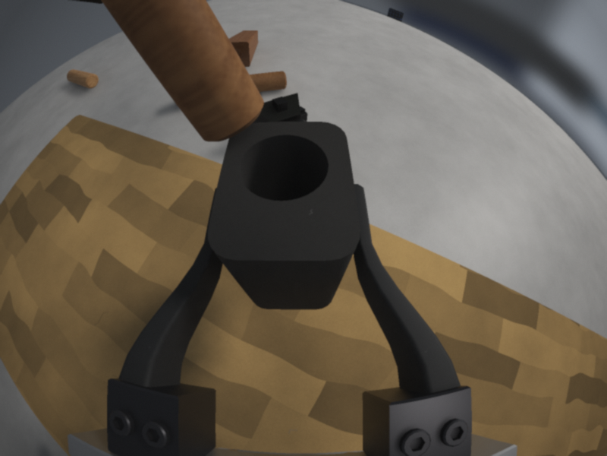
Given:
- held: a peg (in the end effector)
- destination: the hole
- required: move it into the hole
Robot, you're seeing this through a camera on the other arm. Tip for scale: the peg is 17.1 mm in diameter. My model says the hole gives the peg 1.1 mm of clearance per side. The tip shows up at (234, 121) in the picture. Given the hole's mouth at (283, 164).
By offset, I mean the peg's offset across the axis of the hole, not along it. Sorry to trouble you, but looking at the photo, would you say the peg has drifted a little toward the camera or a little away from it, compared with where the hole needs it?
away

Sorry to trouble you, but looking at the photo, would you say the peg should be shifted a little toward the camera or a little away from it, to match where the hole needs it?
toward

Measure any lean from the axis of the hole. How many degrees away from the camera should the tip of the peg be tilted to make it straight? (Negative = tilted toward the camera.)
12°

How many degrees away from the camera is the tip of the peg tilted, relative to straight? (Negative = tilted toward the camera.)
-12°

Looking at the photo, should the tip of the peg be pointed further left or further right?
It should be pointed further left.

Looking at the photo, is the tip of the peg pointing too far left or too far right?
It's pointing too far right.
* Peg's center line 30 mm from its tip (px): (166, 17)
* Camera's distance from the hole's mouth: 5.7 cm
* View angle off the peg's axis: 68°
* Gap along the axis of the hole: 3 mm
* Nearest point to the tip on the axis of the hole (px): (282, 153)
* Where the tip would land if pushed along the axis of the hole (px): (237, 132)
